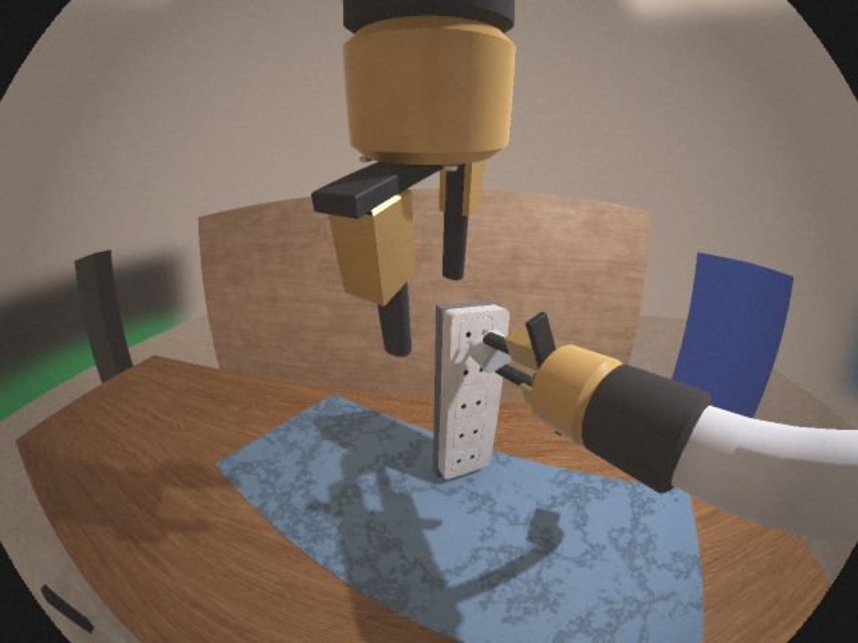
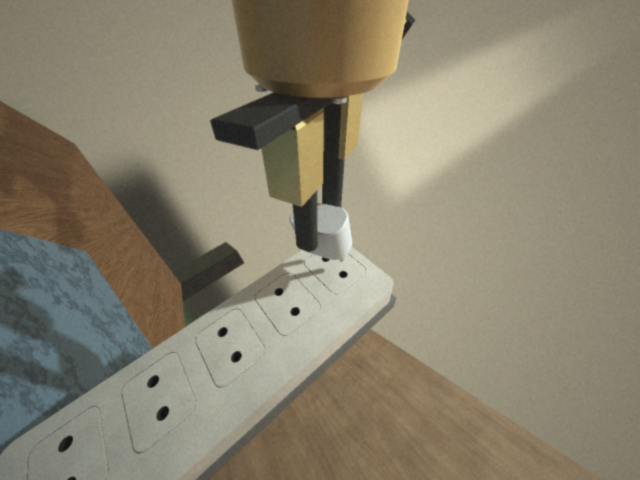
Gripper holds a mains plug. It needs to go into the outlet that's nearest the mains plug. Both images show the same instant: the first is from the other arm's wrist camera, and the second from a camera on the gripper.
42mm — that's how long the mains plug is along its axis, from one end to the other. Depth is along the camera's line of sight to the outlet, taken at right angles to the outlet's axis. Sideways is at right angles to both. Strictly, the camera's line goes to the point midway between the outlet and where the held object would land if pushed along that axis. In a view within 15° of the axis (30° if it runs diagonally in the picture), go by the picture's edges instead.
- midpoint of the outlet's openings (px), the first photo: [476, 333]
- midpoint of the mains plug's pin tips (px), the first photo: [476, 336]
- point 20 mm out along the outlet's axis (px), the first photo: [487, 340]
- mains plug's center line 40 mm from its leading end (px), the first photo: [499, 357]
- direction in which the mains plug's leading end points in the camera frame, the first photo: [-0.37, -0.41, 0.83]
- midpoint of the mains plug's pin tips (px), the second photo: [329, 256]
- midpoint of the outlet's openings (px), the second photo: [334, 266]
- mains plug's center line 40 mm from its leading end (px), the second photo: [318, 219]
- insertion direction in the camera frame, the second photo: [0.08, 0.67, 0.74]
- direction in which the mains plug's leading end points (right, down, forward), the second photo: [0.19, 0.59, 0.78]
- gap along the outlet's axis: 0.8 cm
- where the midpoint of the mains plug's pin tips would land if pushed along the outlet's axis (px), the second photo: [329, 262]
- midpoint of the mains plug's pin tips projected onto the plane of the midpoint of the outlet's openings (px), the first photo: [472, 334]
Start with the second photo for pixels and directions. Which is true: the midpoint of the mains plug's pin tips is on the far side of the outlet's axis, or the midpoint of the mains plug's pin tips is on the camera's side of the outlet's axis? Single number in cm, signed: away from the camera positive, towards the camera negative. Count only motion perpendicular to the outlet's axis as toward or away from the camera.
0.4
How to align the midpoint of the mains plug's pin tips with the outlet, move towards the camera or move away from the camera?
towards
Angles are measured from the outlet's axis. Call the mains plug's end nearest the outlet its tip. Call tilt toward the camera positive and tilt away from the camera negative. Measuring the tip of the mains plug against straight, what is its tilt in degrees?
-5°
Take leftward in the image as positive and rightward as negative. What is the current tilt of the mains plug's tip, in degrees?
-6°
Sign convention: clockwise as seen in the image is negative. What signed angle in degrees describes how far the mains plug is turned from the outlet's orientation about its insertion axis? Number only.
24
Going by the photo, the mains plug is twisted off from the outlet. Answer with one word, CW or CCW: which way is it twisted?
CCW
